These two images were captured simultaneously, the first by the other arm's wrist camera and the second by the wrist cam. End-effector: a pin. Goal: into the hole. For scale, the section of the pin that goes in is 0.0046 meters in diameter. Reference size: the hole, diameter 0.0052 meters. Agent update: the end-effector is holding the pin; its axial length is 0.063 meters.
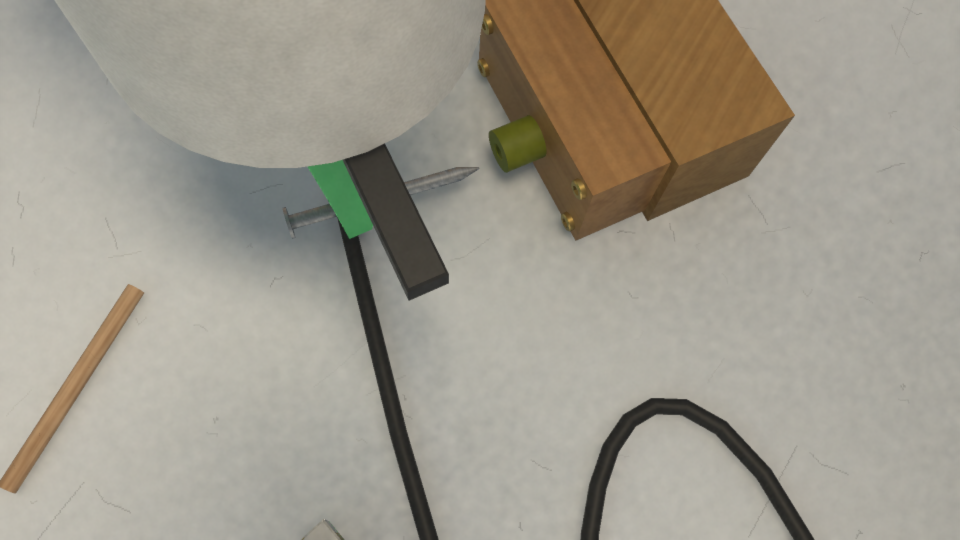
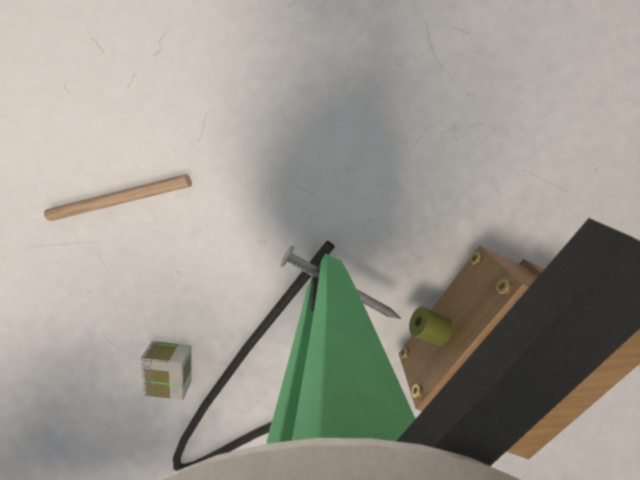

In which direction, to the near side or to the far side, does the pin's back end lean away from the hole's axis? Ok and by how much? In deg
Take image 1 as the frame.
2 degrees to the far side
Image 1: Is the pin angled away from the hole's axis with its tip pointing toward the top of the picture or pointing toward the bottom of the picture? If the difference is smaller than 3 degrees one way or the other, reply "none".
down
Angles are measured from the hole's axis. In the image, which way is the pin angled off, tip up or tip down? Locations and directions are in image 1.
Tip down
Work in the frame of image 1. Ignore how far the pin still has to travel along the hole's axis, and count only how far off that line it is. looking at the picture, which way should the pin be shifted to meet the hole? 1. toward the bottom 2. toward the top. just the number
2
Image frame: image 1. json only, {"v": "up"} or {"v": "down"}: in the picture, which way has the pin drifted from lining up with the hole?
{"v": "down"}
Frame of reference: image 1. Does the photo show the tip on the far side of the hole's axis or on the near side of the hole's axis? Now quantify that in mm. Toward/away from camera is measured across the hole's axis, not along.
1 mm to the near side
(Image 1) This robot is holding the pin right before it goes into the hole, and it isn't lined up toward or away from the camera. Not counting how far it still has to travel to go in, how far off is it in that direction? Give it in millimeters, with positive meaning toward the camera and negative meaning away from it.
+1 mm
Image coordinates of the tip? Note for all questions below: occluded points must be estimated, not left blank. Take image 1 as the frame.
x=479, y=167
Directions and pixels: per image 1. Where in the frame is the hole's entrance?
x=498, y=151
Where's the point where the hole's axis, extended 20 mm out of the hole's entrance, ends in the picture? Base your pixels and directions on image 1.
x=441, y=175
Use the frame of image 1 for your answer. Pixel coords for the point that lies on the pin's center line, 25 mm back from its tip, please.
x=404, y=189
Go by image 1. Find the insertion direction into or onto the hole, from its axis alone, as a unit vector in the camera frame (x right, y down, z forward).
[0.90, -0.39, 0.18]
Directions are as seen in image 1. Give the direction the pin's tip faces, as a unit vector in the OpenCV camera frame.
[0.95, -0.29, 0.15]
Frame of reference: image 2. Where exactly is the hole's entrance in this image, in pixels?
x=417, y=320
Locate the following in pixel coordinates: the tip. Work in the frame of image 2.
x=400, y=318
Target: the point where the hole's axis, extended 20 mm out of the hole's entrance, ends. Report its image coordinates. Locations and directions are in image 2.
x=381, y=305
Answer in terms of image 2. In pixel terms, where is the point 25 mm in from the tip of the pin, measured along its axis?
x=357, y=294
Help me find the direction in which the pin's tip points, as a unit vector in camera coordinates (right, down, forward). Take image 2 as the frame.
[0.84, 0.49, 0.22]
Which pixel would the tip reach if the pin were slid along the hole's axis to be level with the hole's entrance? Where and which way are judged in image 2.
x=414, y=324
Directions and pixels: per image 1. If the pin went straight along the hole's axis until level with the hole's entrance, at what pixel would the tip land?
x=501, y=158
